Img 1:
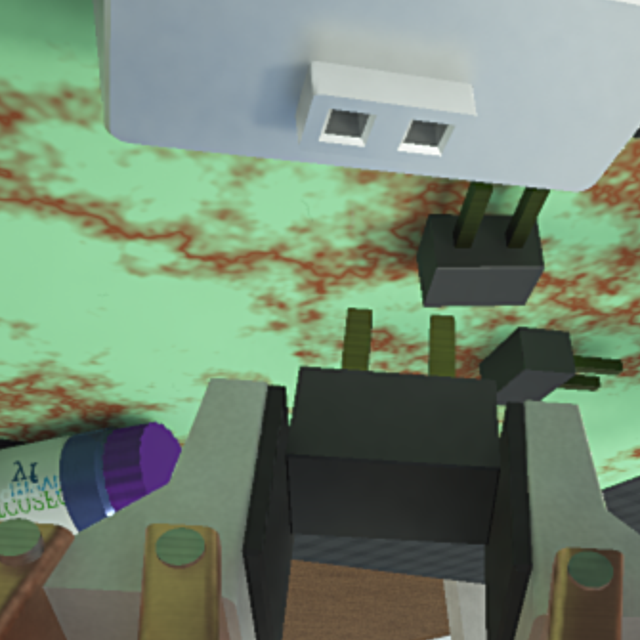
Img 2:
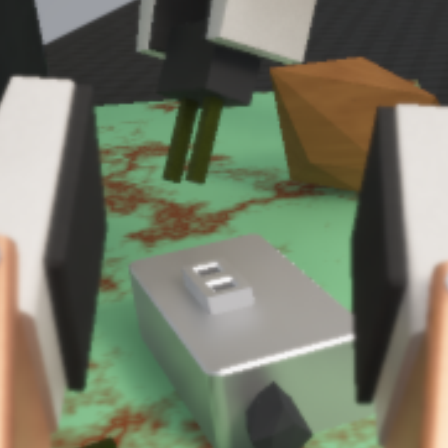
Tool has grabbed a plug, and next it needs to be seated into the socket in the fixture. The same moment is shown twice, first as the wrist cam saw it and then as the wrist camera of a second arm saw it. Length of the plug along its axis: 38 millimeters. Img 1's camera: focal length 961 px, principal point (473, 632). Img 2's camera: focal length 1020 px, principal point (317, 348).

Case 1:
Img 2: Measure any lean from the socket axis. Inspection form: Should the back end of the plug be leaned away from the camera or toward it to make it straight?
The back end should be leaned 24° toward the camera.
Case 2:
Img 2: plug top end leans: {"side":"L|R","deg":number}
{"side":"R","deg":22}
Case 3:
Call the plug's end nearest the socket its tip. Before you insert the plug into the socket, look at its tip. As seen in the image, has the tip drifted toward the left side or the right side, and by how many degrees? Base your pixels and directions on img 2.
The left side, 22 degrees
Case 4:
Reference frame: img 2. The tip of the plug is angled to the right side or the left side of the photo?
It is angled to the left side.
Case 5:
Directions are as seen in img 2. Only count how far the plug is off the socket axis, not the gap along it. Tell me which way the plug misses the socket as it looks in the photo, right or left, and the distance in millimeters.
Left, 5 millimeters
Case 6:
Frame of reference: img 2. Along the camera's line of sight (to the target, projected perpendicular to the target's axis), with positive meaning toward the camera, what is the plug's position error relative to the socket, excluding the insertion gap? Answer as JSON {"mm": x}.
{"mm": 1}
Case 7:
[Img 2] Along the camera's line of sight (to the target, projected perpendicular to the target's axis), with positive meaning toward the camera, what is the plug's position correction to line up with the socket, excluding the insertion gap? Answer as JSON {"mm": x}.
{"mm": -1}
